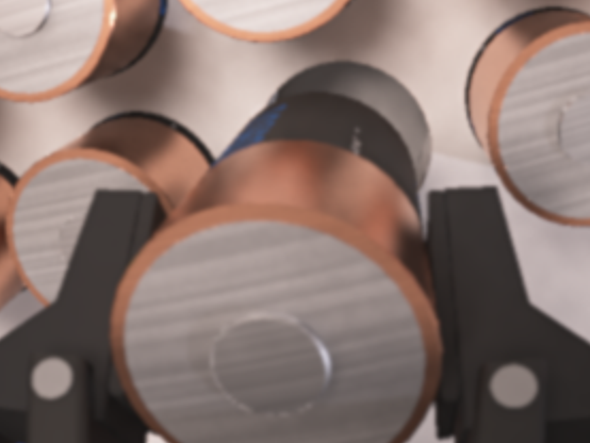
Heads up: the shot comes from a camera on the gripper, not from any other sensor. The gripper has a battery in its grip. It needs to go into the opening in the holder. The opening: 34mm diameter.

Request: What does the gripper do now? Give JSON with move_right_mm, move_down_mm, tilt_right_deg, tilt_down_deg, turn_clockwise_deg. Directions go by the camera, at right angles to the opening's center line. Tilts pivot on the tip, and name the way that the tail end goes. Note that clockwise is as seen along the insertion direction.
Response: {"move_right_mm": 3.1, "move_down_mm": -2.4, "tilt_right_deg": 0, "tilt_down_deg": 0, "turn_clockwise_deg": 0}
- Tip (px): (320, 185)
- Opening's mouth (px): (343, 148)
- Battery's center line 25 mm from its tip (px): (305, 236)
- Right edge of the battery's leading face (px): (416, 185)
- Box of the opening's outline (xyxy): [255, 61, 431, 231]
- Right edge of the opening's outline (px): (431, 148)
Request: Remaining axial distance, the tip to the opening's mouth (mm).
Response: Hard to tell from nearly end-on: about 10 to 26 mm. A look from the side would settle it.
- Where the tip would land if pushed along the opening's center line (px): (327, 160)
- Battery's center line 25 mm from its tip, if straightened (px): (305, 236)
